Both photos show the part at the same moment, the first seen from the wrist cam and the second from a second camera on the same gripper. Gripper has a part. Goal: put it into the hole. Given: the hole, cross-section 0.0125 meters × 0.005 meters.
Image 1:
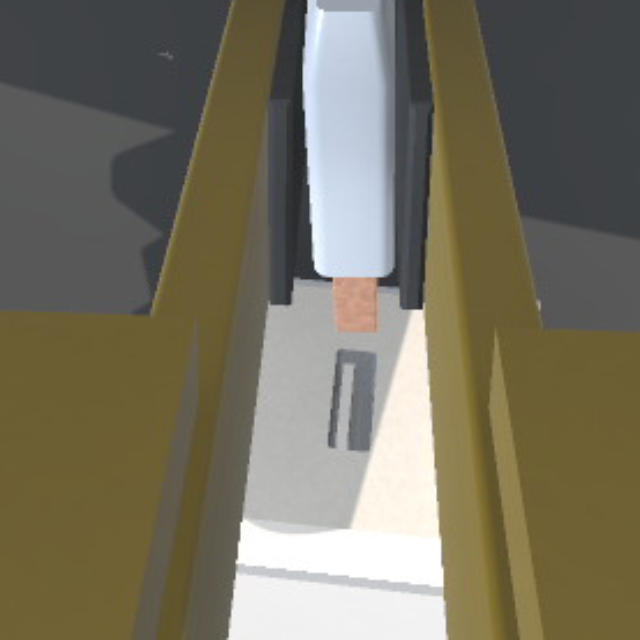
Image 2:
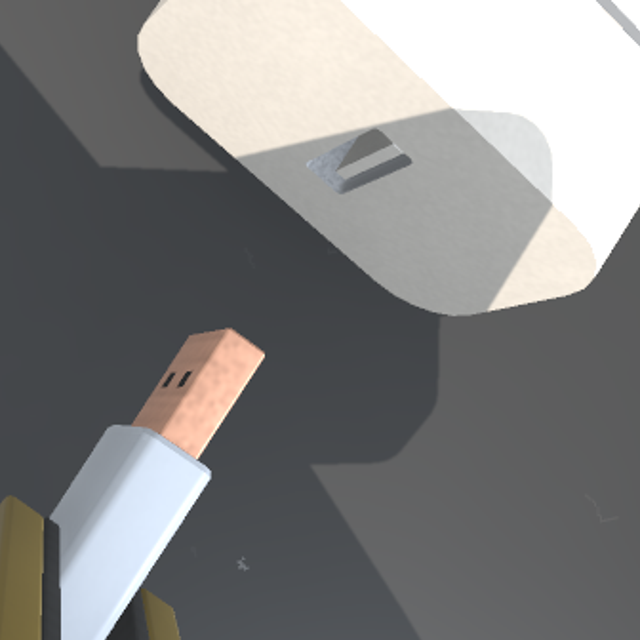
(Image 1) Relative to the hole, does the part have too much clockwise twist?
No.
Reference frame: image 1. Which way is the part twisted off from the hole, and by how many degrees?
Counterclockwise, 3.9°
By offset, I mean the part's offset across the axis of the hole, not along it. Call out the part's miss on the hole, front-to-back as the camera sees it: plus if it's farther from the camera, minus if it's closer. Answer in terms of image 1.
+3.7 mm
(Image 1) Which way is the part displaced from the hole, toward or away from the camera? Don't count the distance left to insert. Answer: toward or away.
away
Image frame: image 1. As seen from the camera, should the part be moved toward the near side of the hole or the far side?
near
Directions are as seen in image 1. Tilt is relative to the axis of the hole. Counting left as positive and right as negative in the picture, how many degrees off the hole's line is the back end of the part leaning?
2.2°
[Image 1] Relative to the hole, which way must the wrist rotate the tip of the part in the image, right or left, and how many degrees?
Left, 2.2 degrees
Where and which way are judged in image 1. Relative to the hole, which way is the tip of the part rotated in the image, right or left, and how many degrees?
Right, 2.2 degrees
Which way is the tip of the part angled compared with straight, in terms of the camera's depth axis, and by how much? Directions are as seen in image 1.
Toward the camera, 7.0°
